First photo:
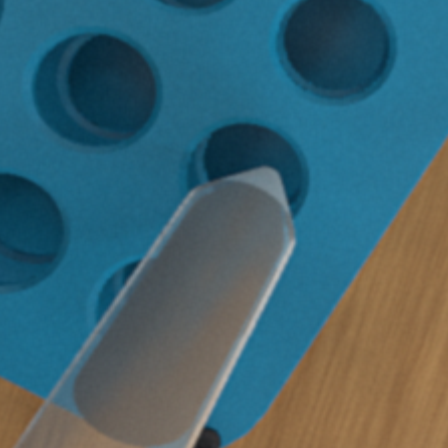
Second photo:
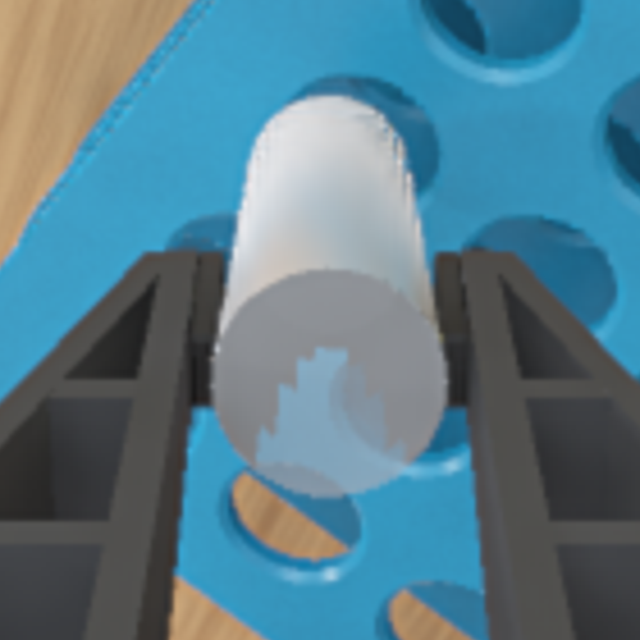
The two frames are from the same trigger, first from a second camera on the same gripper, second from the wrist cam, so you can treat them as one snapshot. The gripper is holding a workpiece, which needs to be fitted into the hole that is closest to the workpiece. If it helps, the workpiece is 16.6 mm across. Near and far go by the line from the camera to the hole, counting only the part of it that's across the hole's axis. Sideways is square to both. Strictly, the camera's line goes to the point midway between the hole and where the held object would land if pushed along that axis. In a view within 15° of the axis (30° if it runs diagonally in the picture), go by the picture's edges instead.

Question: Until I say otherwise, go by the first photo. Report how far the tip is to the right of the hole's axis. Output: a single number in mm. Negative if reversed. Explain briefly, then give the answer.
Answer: Tip at (267, 178), hole at (244, 178)
Gap along the axis ≈ 1.0 mm
Pushed straight in, it lands at (267, 177)
Its miss has a component of 22.9 px to the right
Scale that way ≈ 6.77 px/mm
Offset = 22.9 / 6.77 = 3.4 mm
Answer: 3.4
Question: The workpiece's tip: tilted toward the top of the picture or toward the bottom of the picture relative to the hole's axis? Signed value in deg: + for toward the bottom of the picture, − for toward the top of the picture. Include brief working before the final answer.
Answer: Tip at (267, 178)
50 mm back along its center line: (146, 381)
If it were straight, that would be at (241, 231)
The difference has a component of 153.7 px toward the bottom of the picture
At about 8.15 px/mm, that's 153.7 / 8.15 = 18.9 mm
Its rear end leans asin(18.9 / 50) = 22° that way, so its tip points toward the top of the picture
Answer: -22
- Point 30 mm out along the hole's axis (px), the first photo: (227, 206)
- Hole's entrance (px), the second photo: (361, 151)
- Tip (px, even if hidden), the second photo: (329, 151)
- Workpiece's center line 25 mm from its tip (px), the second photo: (329, 193)
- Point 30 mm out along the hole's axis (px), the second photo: (283, 303)
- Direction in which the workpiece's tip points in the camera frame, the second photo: [0.00, -0.24, 0.97]
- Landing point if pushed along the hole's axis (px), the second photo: (331, 146)
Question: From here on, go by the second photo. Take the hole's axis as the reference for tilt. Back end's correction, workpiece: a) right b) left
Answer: b
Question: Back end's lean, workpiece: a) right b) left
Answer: a
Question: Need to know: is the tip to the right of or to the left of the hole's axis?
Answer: Left
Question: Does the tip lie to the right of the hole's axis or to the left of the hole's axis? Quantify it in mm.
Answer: 3.1 mm left
